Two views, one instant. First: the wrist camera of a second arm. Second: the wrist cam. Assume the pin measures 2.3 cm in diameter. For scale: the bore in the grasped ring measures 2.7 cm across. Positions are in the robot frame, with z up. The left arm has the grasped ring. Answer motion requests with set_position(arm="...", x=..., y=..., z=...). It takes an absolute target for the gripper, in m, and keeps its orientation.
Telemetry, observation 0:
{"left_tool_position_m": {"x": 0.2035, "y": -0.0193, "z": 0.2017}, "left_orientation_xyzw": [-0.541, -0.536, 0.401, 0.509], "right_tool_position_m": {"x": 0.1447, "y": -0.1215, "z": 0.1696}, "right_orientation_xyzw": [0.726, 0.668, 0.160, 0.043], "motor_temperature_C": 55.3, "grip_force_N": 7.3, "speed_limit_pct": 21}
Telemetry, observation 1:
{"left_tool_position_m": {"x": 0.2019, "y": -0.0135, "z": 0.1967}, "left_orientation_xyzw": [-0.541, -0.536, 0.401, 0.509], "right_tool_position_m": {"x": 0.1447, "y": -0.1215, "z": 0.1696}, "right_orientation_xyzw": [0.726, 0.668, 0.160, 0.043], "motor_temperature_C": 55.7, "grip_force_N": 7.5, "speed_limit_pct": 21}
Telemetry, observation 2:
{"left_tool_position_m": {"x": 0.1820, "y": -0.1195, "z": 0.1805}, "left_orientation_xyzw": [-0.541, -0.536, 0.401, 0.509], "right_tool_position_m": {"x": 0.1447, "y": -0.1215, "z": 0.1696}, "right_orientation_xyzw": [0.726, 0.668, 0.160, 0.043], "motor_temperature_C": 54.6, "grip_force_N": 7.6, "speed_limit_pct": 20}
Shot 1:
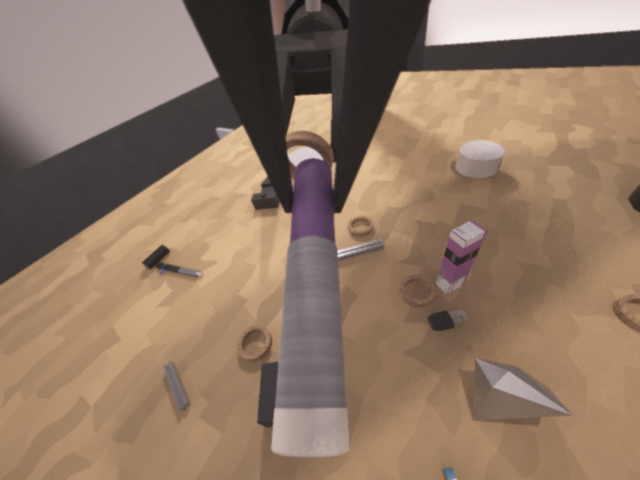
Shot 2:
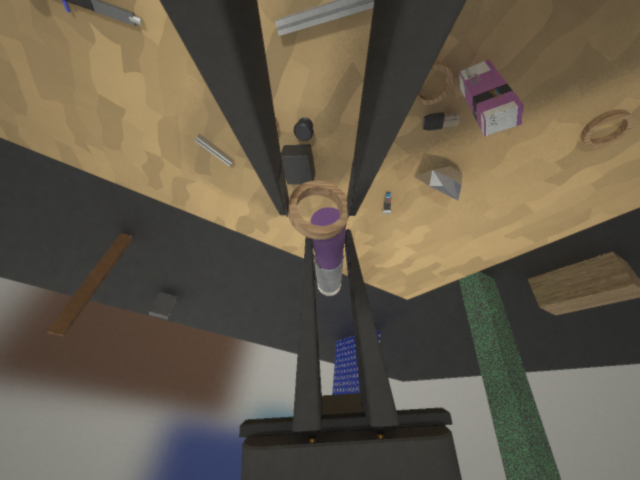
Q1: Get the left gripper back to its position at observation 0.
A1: set_position(arm="left", x=0.2035, y=-0.0193, z=0.2017)
